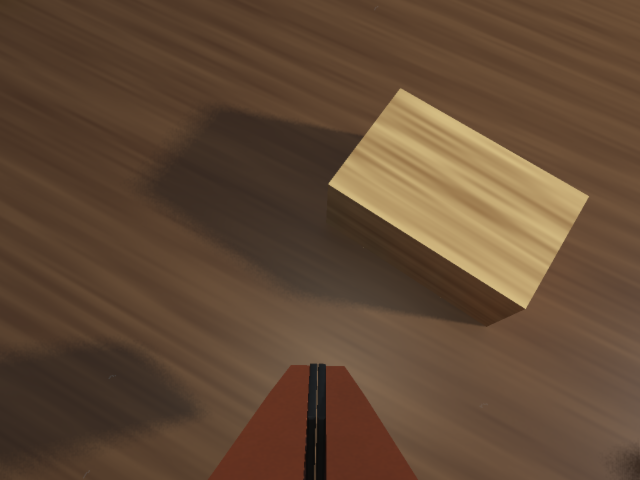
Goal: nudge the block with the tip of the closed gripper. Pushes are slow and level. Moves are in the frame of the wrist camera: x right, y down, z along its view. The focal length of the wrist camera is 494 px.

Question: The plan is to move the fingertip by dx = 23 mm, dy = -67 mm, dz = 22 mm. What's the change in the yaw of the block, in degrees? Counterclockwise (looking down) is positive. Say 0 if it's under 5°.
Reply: -50

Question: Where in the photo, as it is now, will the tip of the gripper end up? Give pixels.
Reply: (402, 125)

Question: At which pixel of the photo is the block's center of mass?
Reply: (444, 210)
